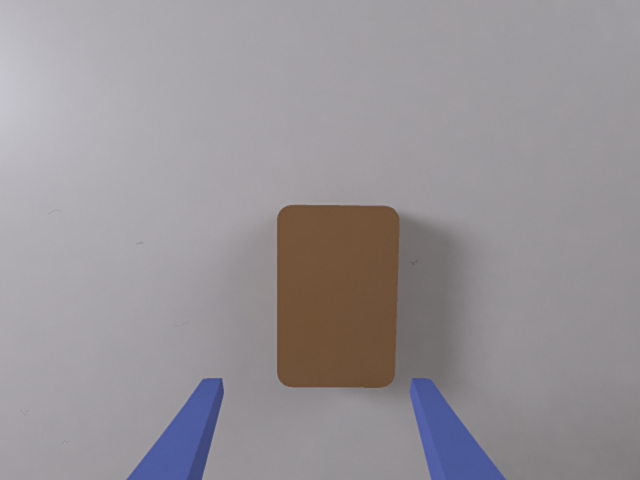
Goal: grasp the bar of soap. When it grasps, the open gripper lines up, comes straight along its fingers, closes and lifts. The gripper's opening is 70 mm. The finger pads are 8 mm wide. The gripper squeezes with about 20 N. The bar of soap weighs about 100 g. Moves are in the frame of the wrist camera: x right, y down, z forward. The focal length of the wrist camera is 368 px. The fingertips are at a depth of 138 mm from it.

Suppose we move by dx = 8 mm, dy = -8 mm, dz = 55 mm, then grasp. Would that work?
Yes.

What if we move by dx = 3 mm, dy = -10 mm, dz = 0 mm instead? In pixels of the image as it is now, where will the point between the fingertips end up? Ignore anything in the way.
[326, 357]

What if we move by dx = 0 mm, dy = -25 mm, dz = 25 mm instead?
[317, 306]

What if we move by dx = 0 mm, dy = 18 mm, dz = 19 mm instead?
[317, 408]

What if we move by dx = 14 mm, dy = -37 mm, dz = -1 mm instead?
[354, 285]

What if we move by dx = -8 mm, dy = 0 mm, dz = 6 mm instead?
[296, 378]

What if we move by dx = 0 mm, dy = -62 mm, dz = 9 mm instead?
[317, 218]

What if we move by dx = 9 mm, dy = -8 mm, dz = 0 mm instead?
[341, 363]
